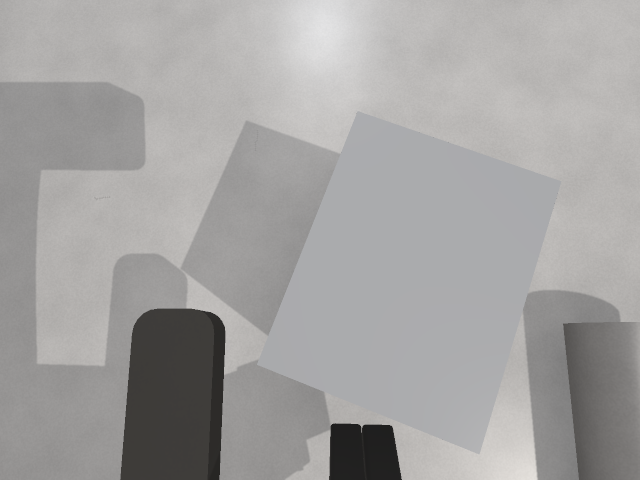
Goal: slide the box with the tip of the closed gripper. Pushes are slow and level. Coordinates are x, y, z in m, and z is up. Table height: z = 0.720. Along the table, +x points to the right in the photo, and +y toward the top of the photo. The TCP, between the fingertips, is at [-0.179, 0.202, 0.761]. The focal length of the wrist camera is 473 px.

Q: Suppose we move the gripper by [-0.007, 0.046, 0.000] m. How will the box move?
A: It slides, and turns clockwise by about 20° (seen from above).

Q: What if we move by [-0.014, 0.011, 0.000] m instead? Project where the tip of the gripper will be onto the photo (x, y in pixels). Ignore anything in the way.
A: [314, 418]
